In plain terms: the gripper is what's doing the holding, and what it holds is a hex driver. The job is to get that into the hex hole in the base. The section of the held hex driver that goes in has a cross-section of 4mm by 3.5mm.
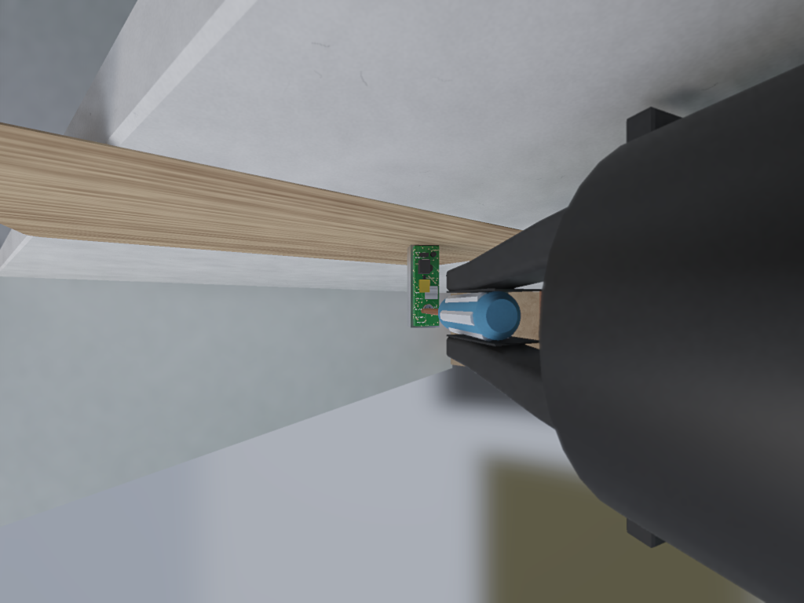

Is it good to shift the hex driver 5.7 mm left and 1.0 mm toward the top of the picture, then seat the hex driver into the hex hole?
No. That move goes the wrong way. Shift the hex driver 5.7 mm right and 1.0 mm toward the top of the picture. Then guide it straight in.
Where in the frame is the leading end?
(423, 310)
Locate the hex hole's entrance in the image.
(428, 309)
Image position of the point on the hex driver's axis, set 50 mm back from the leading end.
(442, 312)
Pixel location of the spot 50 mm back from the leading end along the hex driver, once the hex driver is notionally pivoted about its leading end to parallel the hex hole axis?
(439, 313)
